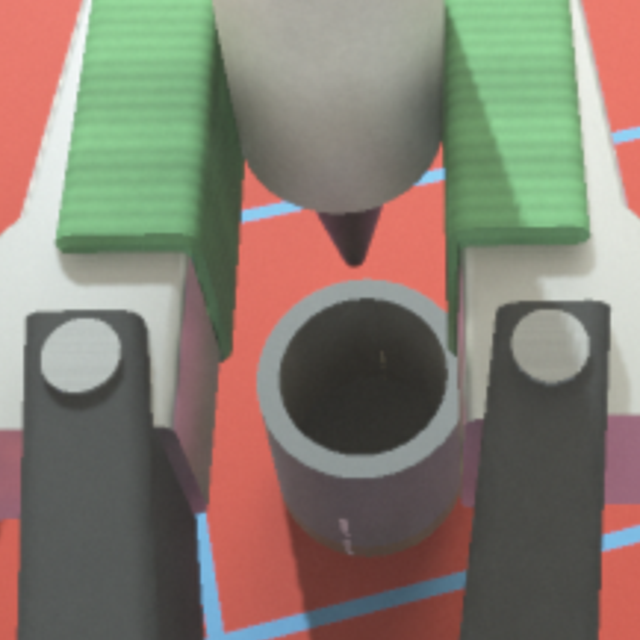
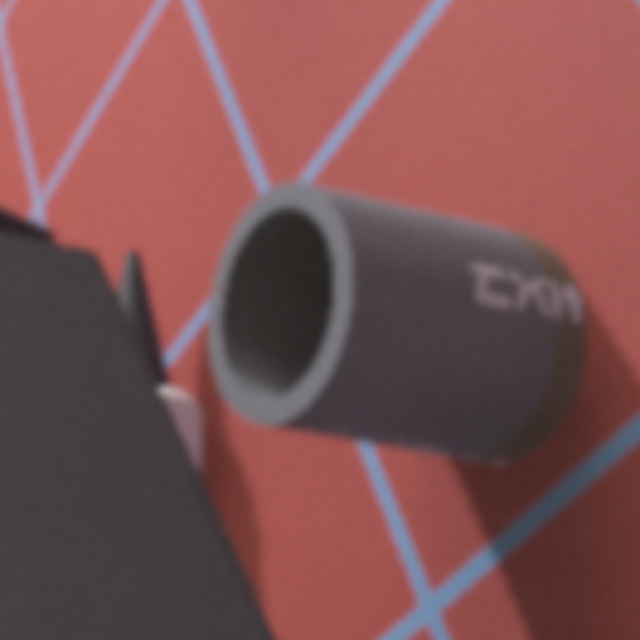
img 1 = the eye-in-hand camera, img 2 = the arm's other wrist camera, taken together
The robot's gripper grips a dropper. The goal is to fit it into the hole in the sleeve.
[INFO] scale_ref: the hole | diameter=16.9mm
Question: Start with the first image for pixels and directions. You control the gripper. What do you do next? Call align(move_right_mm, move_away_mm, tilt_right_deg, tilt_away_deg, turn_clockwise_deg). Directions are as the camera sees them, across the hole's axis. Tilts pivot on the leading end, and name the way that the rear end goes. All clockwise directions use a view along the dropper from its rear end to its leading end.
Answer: align(-0.2, -1.5, 0, -1, 0)
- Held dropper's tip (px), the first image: (354, 257)
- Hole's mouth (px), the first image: (363, 374)
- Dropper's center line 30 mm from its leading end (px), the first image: (334, 52)
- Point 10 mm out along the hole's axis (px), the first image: (359, 329)
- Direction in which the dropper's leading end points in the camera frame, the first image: [-0.02, 0.61, 0.79]
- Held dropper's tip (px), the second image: (51, 241)
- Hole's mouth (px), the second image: (274, 301)
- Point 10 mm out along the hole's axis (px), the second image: (173, 281)
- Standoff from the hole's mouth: 21.4 mm
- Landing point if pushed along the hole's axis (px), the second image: (272, 286)
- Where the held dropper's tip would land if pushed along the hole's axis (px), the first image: (364, 360)
